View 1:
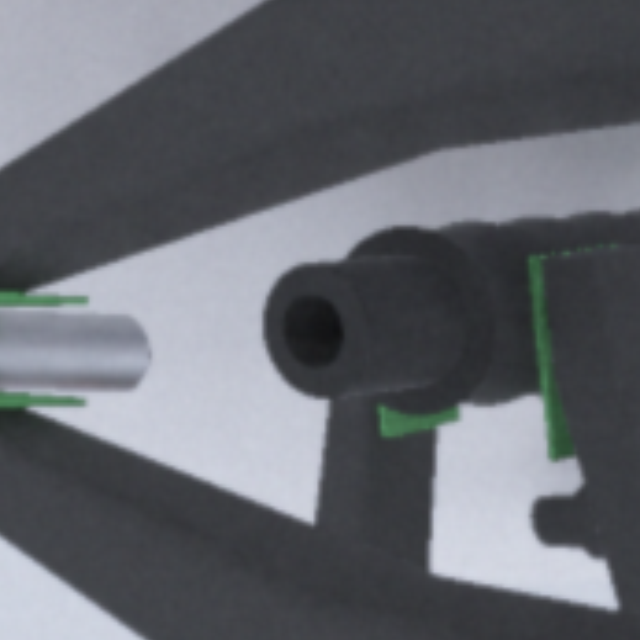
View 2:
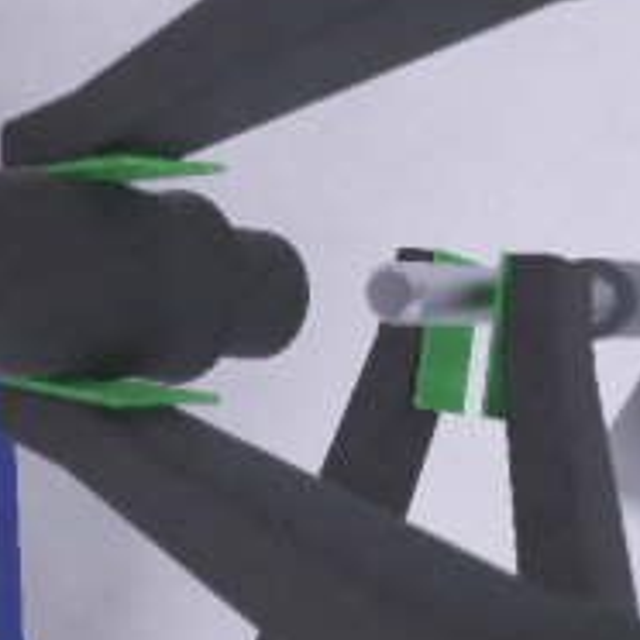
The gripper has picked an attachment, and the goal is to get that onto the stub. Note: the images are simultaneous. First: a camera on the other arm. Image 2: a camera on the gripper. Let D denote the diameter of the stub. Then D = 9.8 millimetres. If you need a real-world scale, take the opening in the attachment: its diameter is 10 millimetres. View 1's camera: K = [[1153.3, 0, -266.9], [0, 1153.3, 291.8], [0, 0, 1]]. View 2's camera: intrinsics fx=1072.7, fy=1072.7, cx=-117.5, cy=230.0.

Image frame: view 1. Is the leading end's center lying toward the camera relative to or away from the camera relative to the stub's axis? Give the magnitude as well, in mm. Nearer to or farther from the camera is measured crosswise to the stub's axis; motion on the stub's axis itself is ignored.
toward, 0.9 mm
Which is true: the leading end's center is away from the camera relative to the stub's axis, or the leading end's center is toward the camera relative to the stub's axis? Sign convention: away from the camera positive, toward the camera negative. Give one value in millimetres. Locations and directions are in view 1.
-0.9
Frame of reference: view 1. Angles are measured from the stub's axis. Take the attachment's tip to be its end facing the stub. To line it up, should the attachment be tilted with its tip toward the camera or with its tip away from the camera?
Tilt it 3° with its tip away from the camera.
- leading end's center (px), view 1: (312, 331)
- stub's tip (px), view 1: (133, 354)
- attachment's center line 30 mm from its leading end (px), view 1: (480, 312)
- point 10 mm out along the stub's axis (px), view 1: (200, 356)
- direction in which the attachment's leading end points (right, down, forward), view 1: [-0.94, 0.08, -0.32]
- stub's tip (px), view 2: (390, 292)
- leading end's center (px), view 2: (258, 294)
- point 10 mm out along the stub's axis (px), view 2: (351, 291)
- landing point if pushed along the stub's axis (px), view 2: (366, 297)
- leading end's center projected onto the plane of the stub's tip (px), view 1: (138, 323)
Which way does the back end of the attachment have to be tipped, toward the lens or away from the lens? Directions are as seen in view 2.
Toward the lens
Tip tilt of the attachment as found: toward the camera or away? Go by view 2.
As found, the tip is tilted 7° toward the camera.
